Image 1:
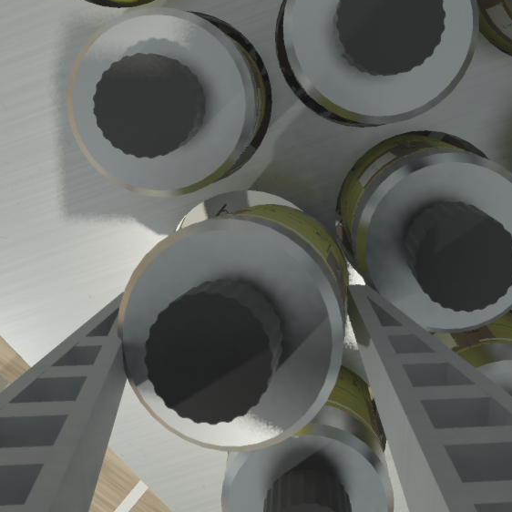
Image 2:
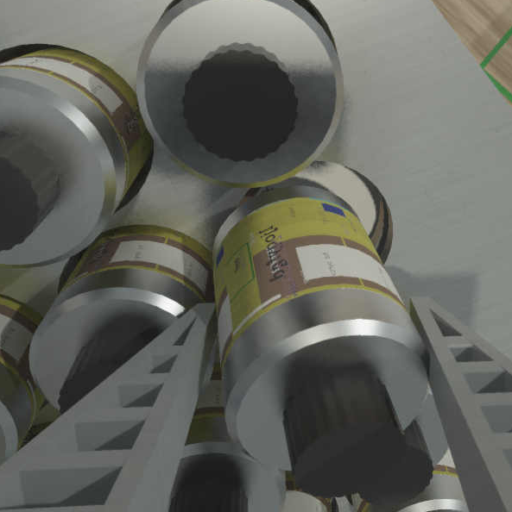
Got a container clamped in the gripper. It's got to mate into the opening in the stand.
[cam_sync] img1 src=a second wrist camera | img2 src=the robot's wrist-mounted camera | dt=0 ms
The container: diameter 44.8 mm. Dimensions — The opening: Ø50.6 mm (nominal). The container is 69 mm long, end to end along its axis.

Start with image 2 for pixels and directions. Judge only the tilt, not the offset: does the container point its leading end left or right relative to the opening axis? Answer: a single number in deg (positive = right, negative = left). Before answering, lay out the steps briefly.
Leading end at (289, 248)
50 mm back along its center line: (328, 382)
If it were straight, that would be at (301, 359)
The difference has a component of 22.9 px right
At about 4.7 px/mm, that's 22.9 / 4.7 = 4.9 mm
Its rear end leans asin(4.9 / 50) = 6° that way, so its leading end points left
=> -6
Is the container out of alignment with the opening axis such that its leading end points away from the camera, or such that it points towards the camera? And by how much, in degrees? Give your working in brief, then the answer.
Leading end at (289, 248)
50 mm back along its center line: (328, 382)
If it were straight, that would be at (301, 359)
The difference has a component of 30.7 px away from the camera
At about 3.75 px/mm, that's 30.7 / 3.75 = 8.2 mm
Its rear end leans asin(8.2 / 50) = 9° that way, so its leading end points towards the camera
=> towards, 9 deg
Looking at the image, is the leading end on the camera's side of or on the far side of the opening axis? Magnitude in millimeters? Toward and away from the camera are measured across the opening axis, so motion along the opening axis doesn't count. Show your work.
Image 2: leading end at (289, 248), opening at (313, 238)
Image 1: leading end at (271, 281), opening at (247, 273)
Let g be the gap along the axis, d the offset away from image 2's camera, and s the offset to the right in image 2
s ≈ -7.5 mm
In image 2 it looks 1.4 mm out along the axis: 0.46 g + 0.89 d + 0.04 s = 1.4
In image 1 it looks 0.5 mm out along the axis: 0.33 g - 0.88 d + 0.34 s = 0.5
Solving: g = 6.0 mm, d = -1.2 mm
=> camera's side, 1.2 mm
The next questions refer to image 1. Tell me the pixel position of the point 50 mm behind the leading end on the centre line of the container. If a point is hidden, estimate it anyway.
(232, 328)
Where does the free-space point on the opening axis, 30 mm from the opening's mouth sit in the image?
(236, 313)
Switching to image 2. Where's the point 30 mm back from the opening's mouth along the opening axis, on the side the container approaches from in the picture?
(323, 290)
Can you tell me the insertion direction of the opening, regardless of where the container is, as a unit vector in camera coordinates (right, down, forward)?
[-0.14, -0.35, 0.93]
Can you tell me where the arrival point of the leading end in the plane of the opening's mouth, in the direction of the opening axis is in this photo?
(288, 239)
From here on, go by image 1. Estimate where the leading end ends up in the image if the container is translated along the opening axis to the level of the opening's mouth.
(272, 274)
